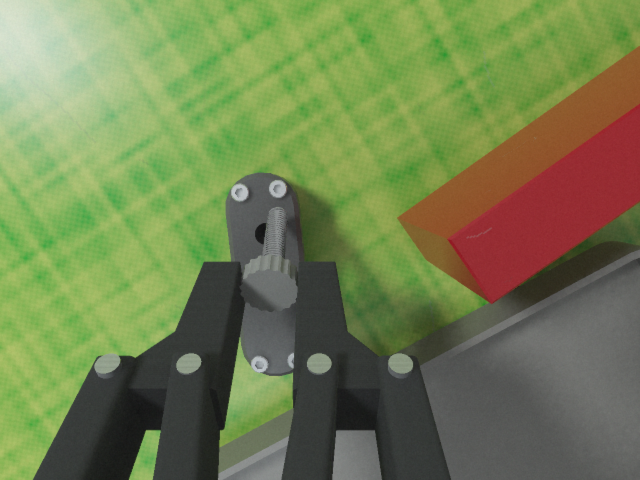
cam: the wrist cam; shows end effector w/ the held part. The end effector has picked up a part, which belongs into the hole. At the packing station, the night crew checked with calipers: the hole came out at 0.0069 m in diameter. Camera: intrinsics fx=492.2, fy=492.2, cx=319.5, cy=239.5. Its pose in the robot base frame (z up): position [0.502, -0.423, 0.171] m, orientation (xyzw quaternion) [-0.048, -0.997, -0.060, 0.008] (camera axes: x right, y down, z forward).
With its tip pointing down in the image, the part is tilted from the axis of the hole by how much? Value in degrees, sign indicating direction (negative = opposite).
-32
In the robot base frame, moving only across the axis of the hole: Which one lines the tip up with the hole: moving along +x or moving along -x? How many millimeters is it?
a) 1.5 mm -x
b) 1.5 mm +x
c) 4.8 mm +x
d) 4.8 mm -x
c
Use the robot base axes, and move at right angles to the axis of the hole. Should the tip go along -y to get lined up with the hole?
no
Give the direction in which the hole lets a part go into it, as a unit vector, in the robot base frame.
[0.00, 0.00, -1.00]
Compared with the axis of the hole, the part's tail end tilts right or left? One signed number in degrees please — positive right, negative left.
-1
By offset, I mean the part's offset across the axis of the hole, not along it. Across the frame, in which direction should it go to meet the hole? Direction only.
left
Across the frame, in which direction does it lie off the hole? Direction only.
right
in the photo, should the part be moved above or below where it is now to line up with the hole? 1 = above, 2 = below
2
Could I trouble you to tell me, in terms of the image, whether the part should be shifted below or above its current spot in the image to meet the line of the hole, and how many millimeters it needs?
Below, 6.3 mm
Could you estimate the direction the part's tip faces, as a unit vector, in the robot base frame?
[-0.07, -0.52, -0.85]
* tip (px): [278, 214]
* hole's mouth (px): [266, 233]
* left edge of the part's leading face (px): [268, 214]
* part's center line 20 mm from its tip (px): [273, 260]
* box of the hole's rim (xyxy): [254, 222, 277, 245]
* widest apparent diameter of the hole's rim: 23 px
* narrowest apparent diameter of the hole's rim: 22 px
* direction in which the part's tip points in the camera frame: [0.00, -0.62, 0.78]
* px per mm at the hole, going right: 3.3
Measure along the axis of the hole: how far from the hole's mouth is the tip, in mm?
Unclear when looking along the axis: about 1 to 17 mm. A side view would settle it.
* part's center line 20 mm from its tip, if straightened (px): [273, 220]
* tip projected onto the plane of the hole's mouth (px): [279, 213]
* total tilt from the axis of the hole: 32°
